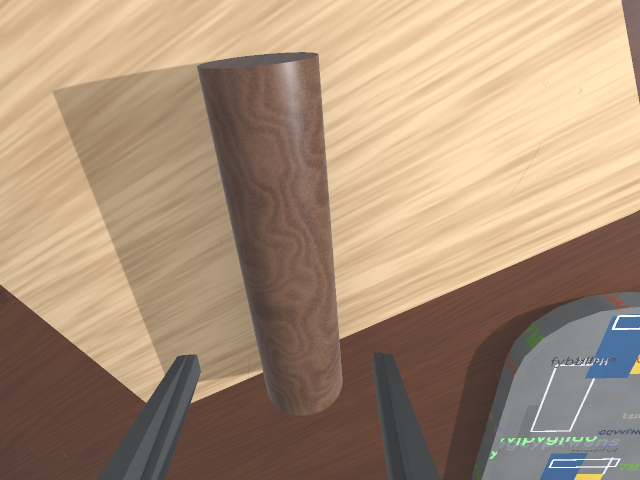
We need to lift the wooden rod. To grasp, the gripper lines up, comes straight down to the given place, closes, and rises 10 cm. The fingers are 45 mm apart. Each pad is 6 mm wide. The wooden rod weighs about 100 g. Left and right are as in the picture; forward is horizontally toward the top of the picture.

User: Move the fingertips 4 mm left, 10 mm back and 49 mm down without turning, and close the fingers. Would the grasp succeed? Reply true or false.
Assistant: false

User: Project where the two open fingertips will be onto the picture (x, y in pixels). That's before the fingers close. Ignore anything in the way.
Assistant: (226, 282) and (345, 280)

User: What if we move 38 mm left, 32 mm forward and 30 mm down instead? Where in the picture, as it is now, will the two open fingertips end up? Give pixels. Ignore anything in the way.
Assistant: (78, 203) and (235, 200)

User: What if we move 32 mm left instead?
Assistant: (75, 362) and (248, 360)

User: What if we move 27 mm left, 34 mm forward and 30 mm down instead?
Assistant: (112, 195) and (272, 193)

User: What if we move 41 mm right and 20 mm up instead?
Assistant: (365, 435) and (575, 433)

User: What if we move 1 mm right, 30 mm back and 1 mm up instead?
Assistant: (217, 436) and (369, 434)

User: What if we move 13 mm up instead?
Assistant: (184, 405) and (379, 403)

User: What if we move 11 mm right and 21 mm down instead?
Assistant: (254, 309) and (401, 307)
